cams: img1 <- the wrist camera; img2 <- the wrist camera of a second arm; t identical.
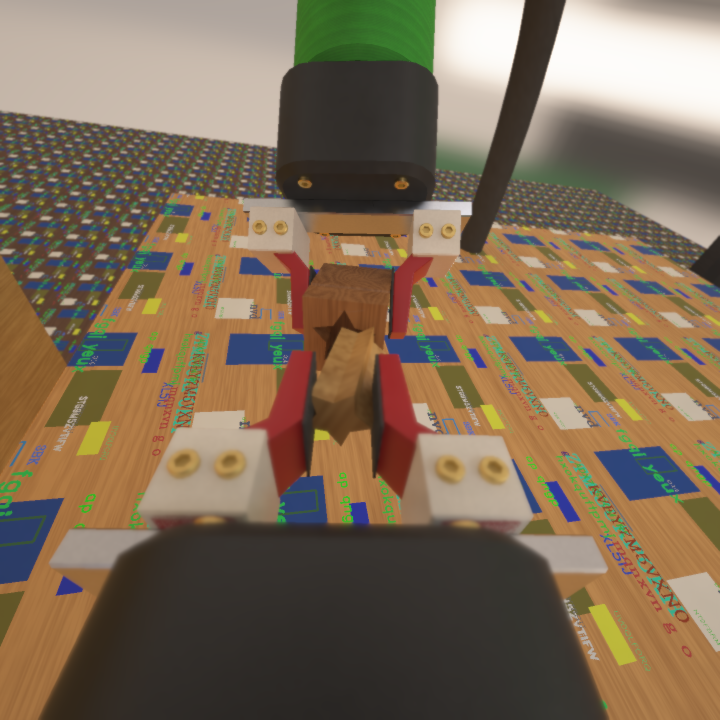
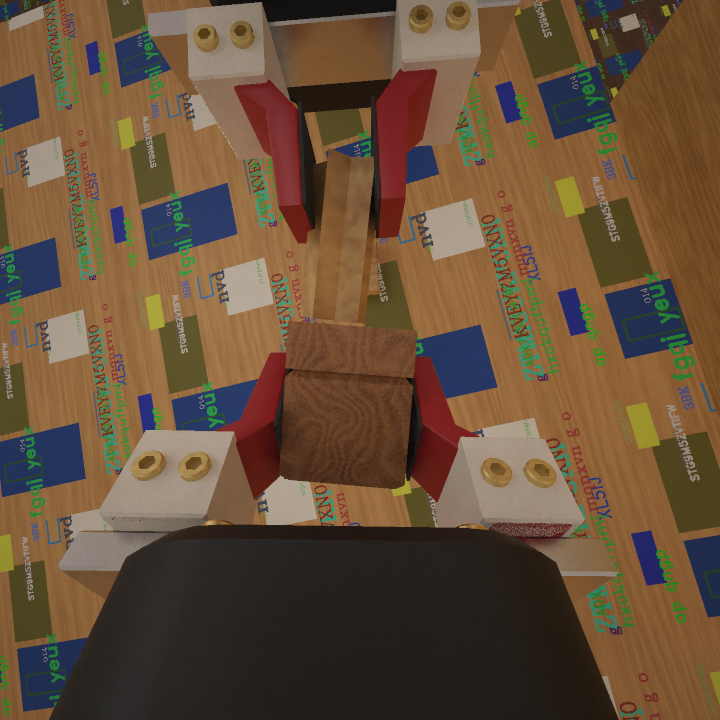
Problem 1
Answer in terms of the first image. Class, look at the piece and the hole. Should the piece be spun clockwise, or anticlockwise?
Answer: anticlockwise
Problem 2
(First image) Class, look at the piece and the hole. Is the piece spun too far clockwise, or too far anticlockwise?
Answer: clockwise
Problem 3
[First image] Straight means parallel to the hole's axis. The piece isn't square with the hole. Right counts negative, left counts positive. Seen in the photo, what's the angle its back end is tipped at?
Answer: 3°
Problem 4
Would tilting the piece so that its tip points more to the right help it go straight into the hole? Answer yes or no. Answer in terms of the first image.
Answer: no
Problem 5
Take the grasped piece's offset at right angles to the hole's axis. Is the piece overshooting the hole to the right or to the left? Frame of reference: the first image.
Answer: right
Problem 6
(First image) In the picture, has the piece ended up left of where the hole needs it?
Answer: No
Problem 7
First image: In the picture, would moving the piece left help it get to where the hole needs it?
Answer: Yes
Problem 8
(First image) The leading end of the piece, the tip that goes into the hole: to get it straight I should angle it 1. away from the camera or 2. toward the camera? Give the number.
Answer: 2
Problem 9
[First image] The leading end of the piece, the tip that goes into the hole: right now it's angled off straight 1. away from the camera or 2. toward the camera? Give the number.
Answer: 1
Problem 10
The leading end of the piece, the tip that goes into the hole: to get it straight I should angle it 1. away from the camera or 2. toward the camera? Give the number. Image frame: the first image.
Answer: 2
